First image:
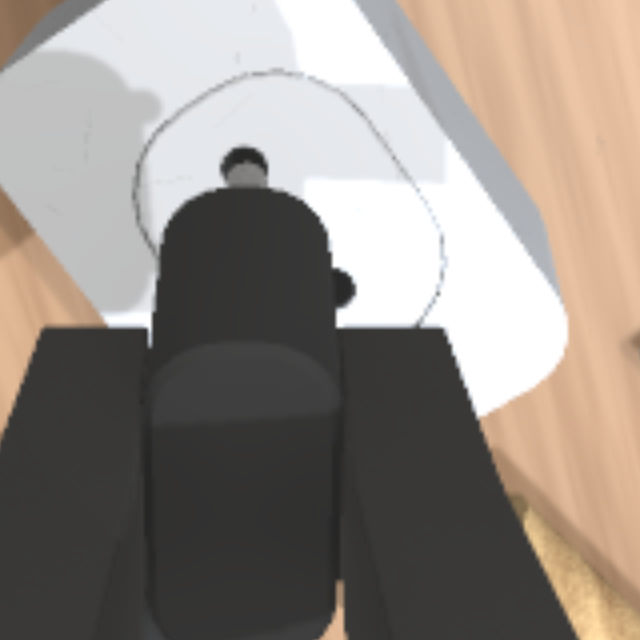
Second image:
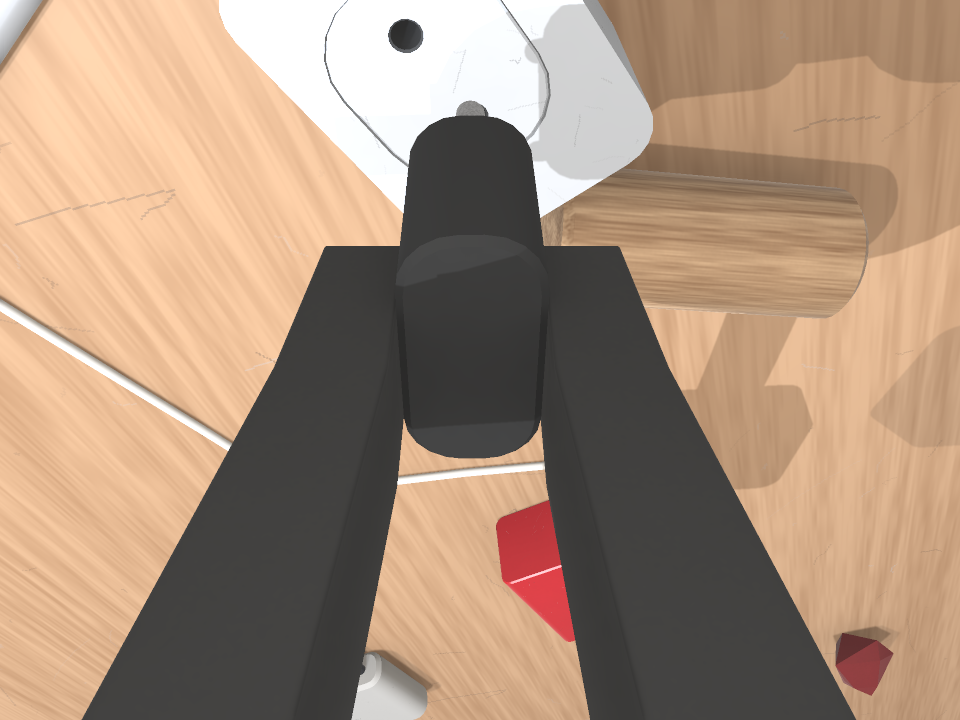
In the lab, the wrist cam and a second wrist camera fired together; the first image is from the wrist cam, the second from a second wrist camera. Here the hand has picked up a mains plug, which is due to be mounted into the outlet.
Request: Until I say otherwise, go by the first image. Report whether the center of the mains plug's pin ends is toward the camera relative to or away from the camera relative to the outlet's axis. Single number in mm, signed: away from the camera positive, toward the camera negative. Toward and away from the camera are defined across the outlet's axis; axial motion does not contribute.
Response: -4
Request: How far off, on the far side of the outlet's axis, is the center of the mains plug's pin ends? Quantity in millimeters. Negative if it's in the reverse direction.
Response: -4
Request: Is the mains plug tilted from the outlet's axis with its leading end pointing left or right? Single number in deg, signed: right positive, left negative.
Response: -5
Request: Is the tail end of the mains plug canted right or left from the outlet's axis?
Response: right
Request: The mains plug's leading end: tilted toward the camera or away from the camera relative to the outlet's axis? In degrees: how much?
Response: toward, 5 degrees
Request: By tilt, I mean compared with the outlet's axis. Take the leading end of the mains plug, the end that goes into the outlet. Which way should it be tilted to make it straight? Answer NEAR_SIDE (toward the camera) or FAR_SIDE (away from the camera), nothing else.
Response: FAR_SIDE
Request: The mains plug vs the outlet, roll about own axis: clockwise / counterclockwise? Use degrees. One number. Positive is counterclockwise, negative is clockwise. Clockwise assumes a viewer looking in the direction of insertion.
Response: -36
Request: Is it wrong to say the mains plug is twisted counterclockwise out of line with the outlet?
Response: Yes
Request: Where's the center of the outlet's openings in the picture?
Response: [288, 229]
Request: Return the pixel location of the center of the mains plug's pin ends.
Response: [246, 256]
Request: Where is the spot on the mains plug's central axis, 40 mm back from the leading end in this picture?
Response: [243, 463]
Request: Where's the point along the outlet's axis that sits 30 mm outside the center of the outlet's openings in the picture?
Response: [272, 329]
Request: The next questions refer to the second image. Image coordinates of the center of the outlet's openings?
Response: [440, 78]
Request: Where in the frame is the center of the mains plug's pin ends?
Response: [470, 169]
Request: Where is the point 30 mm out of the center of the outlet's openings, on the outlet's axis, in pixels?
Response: [451, 177]
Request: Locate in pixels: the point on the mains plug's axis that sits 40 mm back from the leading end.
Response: [472, 322]
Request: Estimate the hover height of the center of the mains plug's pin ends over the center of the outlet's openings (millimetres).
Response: 21 mm
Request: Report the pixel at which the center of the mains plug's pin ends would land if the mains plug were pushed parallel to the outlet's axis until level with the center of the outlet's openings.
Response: [461, 102]
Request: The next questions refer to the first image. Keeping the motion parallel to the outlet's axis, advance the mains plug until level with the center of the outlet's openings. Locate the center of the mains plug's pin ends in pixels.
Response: [260, 192]
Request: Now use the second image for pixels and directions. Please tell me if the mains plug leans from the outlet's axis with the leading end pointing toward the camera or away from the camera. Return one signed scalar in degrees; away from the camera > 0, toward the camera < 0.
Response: 6
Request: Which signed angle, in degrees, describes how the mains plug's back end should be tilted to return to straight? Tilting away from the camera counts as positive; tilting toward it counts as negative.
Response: +6°
